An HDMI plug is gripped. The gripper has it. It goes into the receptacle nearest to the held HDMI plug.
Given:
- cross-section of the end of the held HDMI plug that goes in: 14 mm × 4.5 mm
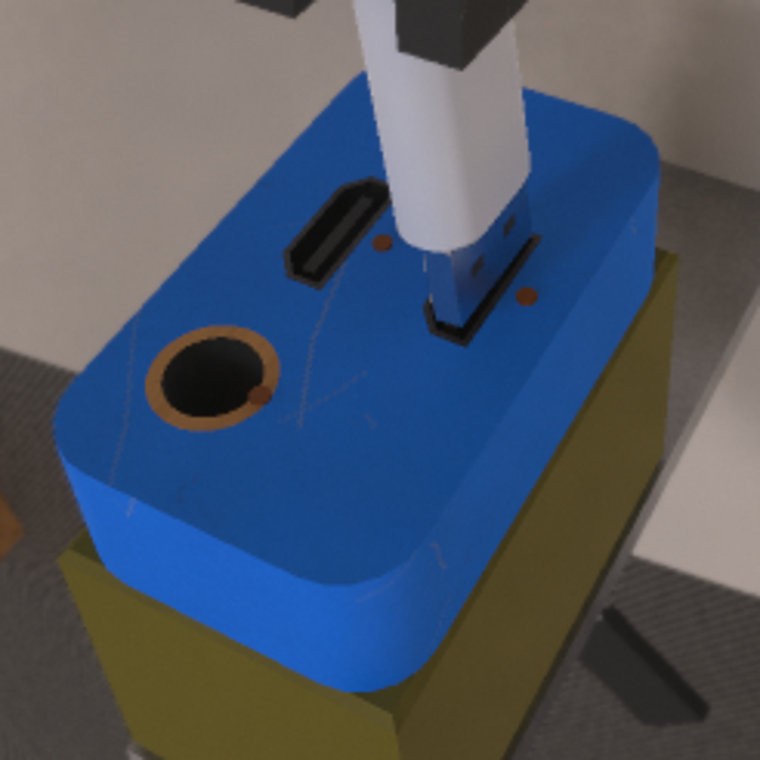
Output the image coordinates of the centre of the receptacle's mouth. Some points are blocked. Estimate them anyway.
[477, 279]
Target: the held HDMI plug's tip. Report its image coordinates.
[477, 274]
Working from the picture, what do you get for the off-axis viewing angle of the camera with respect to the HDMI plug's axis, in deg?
49 degrees
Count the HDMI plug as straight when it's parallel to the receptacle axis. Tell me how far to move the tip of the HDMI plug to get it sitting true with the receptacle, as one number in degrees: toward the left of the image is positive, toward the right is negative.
4°
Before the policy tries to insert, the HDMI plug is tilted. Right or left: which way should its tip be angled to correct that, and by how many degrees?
Left, 4 degrees
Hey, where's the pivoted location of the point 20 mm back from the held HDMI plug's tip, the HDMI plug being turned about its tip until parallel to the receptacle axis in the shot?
[468, 113]
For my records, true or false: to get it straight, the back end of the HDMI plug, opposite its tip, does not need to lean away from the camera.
True
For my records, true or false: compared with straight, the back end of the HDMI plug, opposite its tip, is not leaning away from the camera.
False
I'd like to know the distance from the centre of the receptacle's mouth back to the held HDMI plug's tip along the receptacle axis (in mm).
0.7 mm
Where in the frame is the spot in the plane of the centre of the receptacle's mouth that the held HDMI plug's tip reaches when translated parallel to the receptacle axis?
[477, 279]
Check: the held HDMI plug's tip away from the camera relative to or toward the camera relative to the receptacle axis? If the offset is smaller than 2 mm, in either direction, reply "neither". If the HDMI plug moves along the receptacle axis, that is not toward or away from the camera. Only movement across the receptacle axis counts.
neither
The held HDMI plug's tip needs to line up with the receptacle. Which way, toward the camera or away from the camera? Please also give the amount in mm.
0.0 mm
